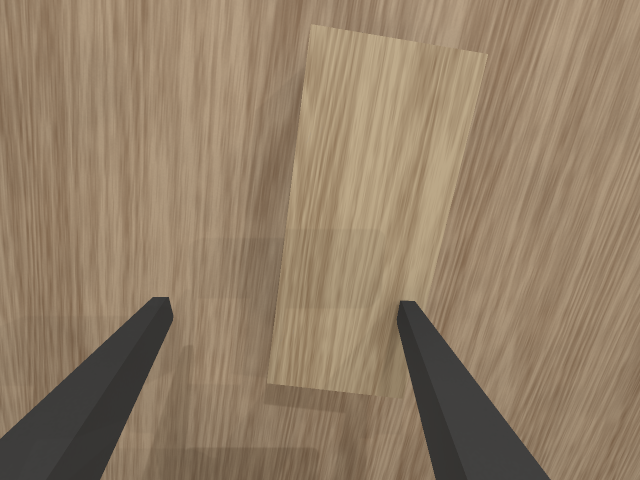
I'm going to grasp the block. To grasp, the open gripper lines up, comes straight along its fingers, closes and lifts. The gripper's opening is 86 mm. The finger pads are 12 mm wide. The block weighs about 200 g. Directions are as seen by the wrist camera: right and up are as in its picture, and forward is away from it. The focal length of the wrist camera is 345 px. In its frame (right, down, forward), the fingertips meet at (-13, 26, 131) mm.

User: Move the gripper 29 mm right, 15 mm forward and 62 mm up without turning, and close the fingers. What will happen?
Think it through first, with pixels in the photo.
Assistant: Open fingertips: (256, 153) and (458, 158)
Their height above the table: 16 mm
Way in: clear.
The fingers overlap it by 32 mm from their tips.
Width at the pads: 58 mm
Once gripped, the pads press on it about 5° from head-on.
Weight: about 200 g
Center of mass: (356, 225)
The pads can hold that.
Answer: It's held firmly, and lifts cleanly.
